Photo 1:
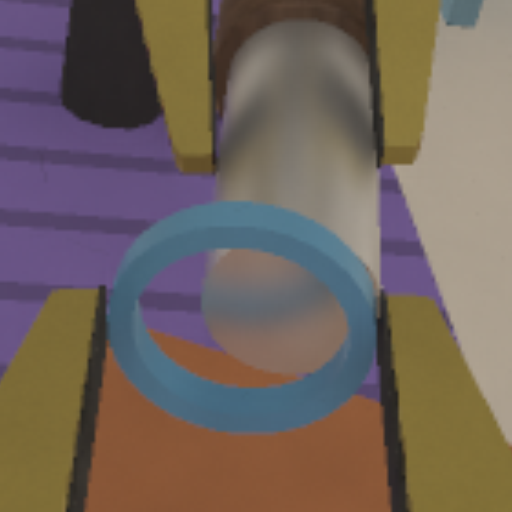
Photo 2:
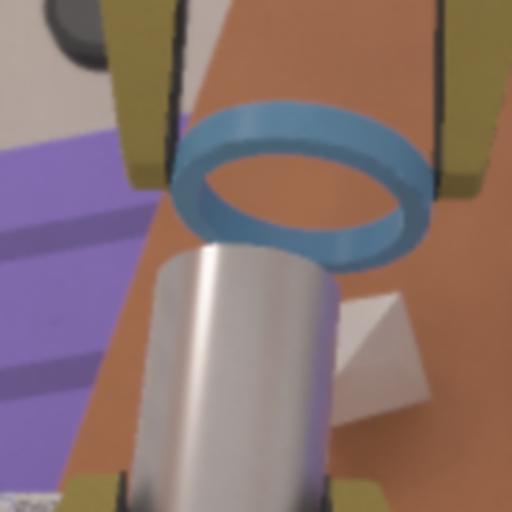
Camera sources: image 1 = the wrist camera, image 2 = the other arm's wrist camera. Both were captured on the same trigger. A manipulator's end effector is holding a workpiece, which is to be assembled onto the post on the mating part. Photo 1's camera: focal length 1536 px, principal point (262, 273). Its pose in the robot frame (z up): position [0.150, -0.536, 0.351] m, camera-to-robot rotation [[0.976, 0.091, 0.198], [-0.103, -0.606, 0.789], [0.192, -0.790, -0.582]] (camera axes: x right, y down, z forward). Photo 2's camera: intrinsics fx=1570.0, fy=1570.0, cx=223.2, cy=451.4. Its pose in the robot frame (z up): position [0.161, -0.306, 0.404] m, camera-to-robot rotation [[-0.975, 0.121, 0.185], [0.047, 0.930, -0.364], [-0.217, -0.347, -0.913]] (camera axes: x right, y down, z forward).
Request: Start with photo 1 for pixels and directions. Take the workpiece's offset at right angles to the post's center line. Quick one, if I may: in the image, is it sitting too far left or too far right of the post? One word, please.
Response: left
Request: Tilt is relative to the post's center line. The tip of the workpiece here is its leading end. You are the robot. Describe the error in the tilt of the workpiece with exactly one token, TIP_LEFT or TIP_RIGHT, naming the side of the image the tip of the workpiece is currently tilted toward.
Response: TIP_RIGHT
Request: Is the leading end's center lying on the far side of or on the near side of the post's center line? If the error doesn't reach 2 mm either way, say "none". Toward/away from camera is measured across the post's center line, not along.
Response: Near side
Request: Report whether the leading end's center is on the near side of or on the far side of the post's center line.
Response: Near side
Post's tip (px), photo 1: (291, 306)
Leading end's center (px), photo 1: (244, 308)
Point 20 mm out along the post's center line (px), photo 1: (286, 417)
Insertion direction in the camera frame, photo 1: [0.04, -0.60, 0.80]
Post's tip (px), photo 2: (248, 289)
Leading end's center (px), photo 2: (299, 212)
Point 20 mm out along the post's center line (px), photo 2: (264, 143)
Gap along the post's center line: 0.0077 m
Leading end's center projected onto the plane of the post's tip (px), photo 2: (293, 271)
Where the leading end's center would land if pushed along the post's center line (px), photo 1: (248, 268)
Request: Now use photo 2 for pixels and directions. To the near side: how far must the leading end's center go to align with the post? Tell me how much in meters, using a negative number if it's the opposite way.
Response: -0.0057
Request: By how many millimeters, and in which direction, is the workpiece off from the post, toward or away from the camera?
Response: 5.7 mm toward the camera
